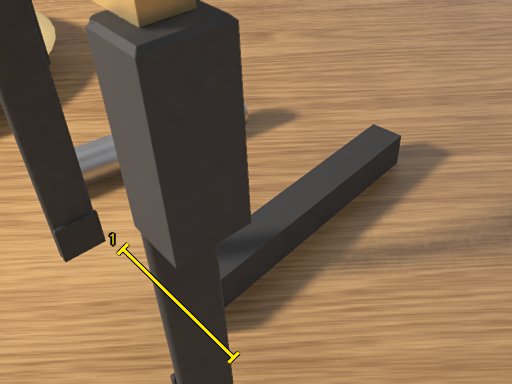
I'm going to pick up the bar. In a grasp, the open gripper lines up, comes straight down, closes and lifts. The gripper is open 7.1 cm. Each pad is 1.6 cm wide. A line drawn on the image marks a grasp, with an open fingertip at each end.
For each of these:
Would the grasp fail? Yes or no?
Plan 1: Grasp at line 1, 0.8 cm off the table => No
